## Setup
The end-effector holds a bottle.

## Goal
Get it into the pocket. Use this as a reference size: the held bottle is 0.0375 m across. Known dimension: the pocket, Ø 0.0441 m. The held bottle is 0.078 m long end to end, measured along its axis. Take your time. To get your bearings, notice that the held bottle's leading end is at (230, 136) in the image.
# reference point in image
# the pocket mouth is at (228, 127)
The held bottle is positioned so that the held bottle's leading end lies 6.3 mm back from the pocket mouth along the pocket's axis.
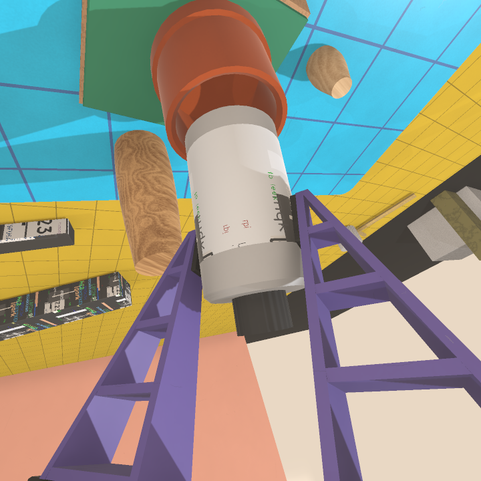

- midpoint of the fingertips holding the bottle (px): (245, 217)
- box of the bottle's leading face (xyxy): [189, 105, 269, 160]
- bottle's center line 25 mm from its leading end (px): (239, 190)
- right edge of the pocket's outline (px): (277, 110)
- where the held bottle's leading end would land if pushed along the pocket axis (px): (226, 125)
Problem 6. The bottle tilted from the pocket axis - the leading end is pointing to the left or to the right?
right
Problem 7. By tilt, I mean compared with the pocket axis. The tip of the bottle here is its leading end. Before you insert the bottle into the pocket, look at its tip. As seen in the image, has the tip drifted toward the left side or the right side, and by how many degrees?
The right side, 5.5 degrees
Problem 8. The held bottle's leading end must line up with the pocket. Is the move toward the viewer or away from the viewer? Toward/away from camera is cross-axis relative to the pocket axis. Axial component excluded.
away
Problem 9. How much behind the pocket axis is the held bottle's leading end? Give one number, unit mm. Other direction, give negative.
-1.1
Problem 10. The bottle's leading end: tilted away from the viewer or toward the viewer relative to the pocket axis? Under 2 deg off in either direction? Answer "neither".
toward
